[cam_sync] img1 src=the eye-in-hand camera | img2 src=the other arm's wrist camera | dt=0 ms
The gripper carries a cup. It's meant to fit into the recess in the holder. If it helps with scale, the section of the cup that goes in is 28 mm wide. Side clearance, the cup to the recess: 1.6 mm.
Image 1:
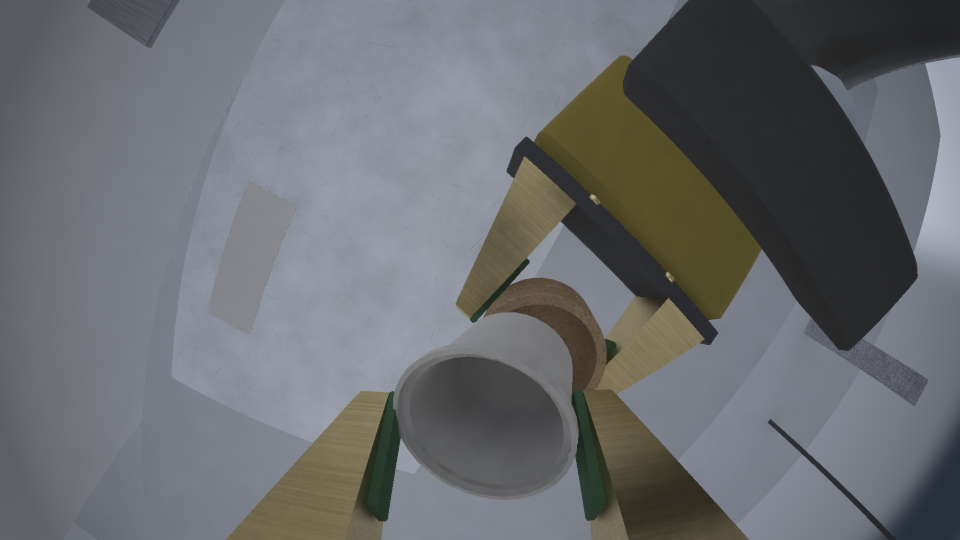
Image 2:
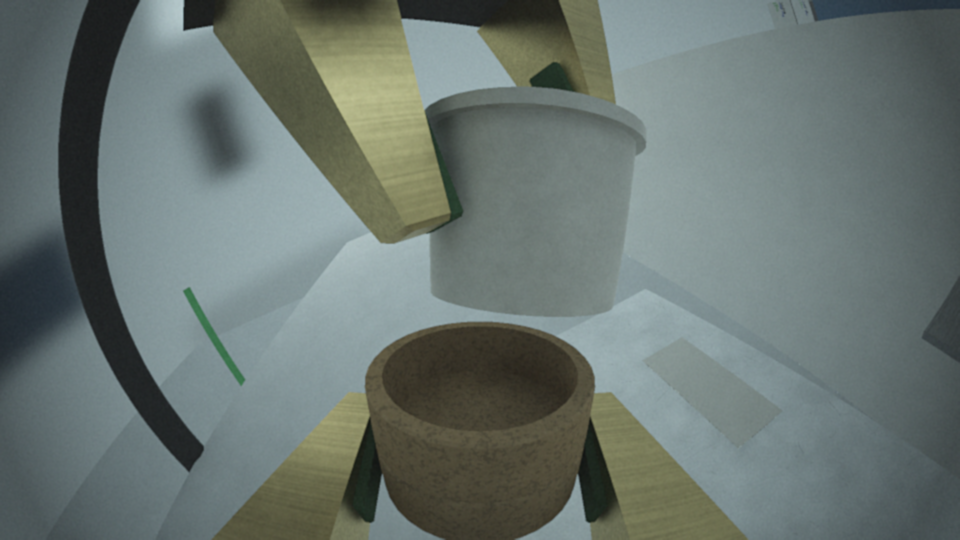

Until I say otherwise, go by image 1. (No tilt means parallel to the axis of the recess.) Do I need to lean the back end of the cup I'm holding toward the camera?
Yes.

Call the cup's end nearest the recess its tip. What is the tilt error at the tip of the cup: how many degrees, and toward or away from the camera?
5.3° toward the camera

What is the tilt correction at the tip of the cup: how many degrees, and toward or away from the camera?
5.3° away from the camera

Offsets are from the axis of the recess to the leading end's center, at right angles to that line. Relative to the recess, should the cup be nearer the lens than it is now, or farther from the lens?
Farther

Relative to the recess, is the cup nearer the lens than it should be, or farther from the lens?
Nearer

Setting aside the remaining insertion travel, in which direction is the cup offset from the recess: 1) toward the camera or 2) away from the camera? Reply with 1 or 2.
1

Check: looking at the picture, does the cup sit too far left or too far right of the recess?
Too far left

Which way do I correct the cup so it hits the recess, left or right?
right

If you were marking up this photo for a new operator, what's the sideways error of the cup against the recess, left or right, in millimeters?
Left, 6 mm

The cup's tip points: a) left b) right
b
